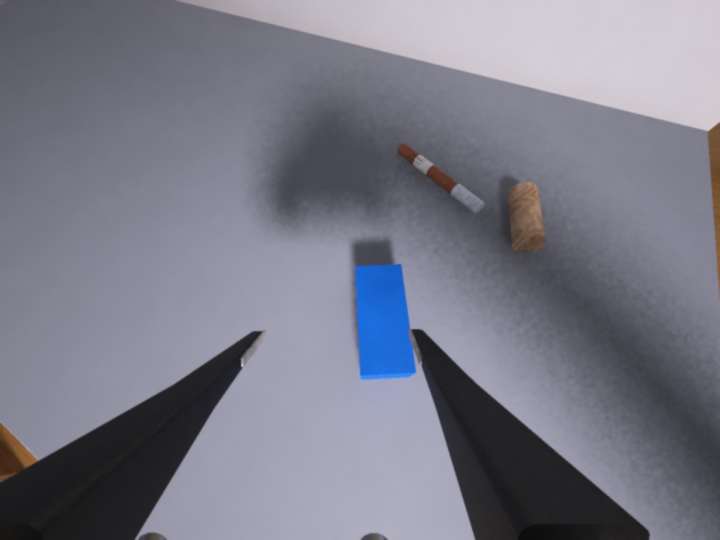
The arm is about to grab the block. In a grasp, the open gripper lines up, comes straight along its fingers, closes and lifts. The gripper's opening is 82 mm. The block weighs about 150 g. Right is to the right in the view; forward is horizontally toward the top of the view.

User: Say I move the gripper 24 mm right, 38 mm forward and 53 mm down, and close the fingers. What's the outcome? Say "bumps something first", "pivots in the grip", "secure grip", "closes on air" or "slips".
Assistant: closes on air

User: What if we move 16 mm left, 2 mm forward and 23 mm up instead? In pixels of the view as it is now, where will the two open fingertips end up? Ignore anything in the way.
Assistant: (219, 319) and (382, 317)

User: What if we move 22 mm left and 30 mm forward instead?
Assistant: (239, 286) and (369, 284)

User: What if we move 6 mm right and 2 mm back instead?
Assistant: (275, 336) and (419, 334)

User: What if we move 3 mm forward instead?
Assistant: (266, 327) and (408, 326)
